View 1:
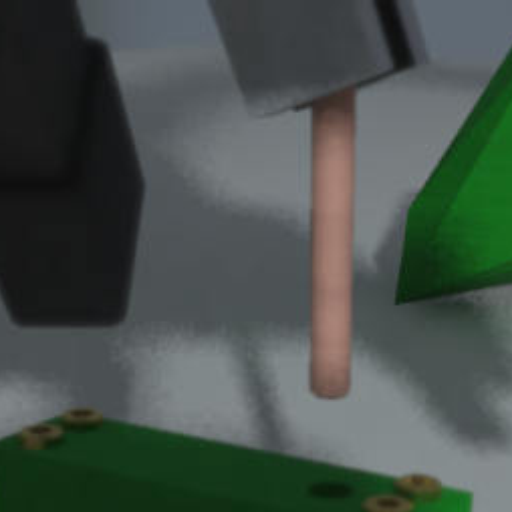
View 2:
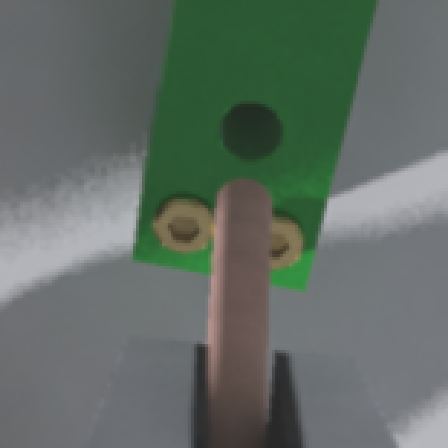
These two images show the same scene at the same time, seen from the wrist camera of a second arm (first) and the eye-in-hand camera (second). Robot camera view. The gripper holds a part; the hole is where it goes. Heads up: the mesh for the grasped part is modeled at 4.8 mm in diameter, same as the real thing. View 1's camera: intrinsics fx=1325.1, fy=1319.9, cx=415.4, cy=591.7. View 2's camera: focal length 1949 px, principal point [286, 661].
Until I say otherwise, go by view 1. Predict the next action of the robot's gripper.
It's lined up and straight, so slide it straight in.

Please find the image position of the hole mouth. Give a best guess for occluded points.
[329, 489]

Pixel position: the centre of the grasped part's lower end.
[329, 394]

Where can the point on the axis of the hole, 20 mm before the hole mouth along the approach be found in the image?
[332, 329]

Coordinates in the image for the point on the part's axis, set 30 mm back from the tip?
[333, 128]

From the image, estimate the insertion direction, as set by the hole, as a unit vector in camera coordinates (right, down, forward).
[-0.04, 0.90, 0.42]

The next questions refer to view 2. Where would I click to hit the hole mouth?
[250, 132]

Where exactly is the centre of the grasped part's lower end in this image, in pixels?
[244, 200]

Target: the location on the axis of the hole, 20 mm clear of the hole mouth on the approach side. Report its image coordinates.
[246, 248]

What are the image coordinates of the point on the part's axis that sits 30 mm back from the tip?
[235, 403]

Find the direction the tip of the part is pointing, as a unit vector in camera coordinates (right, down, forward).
[0.01, -0.68, 0.73]

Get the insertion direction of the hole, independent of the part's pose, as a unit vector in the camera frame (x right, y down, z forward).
[0.01, -0.68, 0.73]

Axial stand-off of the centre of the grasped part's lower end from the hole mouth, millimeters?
12 mm

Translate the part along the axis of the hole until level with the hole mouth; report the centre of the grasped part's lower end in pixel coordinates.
[246, 132]

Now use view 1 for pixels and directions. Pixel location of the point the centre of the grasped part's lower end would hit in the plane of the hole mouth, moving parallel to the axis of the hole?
[328, 490]
